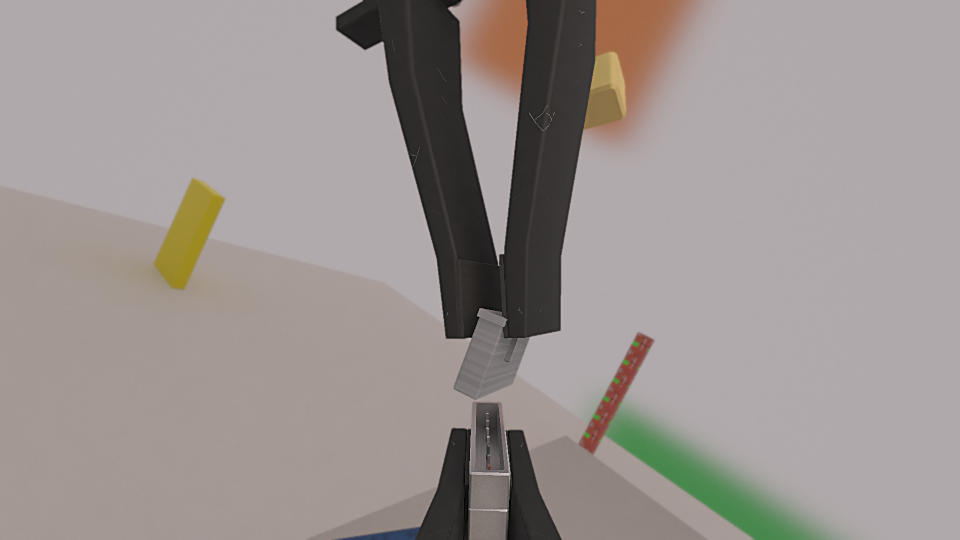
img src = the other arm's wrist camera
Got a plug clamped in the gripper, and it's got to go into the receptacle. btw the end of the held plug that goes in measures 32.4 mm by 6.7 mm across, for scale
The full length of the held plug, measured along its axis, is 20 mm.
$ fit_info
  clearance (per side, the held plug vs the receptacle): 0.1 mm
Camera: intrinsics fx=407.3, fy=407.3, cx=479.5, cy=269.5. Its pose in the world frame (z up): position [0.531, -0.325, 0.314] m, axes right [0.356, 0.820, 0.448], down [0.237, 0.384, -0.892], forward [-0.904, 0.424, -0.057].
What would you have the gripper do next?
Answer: Tilt the plug's tail end 18 deg left and 11 deg toward the camera, pivoting on its leading end. Roll it 23 deg counterclockwise, as seen from its tail end. Move the plug 1 mm right and 2 mm toward the camera. Then push it straight in.

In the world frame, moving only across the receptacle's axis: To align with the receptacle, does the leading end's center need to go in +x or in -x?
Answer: +x

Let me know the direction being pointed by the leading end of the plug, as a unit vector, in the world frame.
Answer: [0.11, 0.06, -0.99]

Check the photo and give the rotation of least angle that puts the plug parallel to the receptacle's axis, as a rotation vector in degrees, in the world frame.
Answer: [21, 1, 3]

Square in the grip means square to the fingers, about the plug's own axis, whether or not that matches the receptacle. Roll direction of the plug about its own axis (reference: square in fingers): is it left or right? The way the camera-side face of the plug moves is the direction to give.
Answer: right

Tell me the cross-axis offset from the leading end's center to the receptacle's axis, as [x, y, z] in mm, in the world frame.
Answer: [2.1, 0.2, 0.3]

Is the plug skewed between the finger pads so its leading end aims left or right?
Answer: left

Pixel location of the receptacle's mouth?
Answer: (488, 431)

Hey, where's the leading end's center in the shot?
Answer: (486, 386)

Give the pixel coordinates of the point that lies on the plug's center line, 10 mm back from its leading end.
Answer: (498, 352)

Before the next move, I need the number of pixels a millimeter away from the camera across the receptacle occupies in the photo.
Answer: 2.0

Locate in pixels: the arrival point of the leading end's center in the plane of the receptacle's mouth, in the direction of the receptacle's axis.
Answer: (484, 427)

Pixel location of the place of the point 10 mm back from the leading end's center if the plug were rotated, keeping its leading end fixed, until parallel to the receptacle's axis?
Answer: (487, 351)
